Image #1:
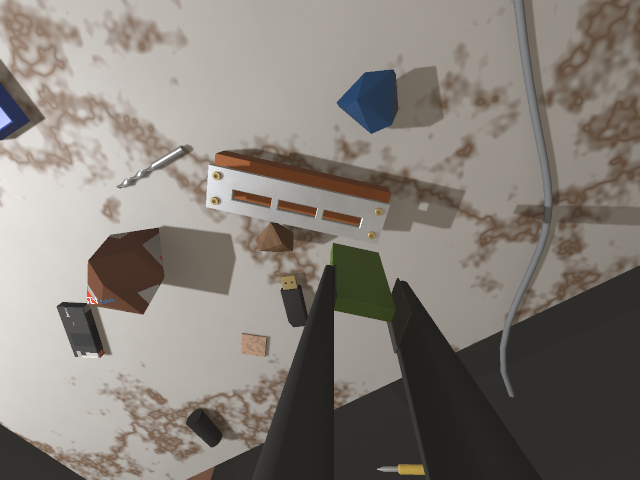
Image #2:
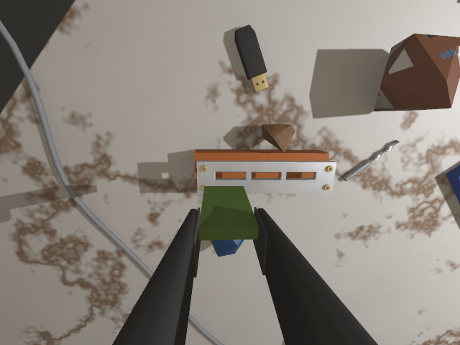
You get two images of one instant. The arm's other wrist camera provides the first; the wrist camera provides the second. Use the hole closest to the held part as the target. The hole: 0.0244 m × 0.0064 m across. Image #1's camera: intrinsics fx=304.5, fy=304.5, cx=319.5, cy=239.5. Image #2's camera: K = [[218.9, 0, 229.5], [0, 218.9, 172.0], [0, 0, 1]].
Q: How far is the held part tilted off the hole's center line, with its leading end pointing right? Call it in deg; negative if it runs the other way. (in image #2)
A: 0
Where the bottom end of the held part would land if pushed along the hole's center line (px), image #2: [222, 172]
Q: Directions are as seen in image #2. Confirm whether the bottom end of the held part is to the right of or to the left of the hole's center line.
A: Left
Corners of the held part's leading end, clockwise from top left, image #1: [333, 242], [378, 252], [375, 262], [330, 252]
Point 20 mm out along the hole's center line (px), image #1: [342, 230]
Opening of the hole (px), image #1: [341, 218]
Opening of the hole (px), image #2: [230, 176]
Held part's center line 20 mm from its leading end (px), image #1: [357, 271]
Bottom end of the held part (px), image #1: [354, 252]
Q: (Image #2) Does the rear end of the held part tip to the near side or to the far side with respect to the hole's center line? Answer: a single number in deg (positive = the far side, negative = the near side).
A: 0
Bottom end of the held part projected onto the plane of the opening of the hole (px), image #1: [350, 225]
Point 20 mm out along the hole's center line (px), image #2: [232, 184]
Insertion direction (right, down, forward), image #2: [-0.06, -0.27, 0.96]
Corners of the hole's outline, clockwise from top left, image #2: [215, 172], [245, 172], [245, 179], [215, 179]
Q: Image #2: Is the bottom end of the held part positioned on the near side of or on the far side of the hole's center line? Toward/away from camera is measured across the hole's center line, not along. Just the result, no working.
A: Near side
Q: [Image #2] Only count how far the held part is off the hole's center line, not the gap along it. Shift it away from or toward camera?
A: Away
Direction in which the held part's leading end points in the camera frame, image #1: [0.05, -0.39, 0.92]
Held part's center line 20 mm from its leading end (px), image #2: [225, 203]
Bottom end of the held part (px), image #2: [224, 190]
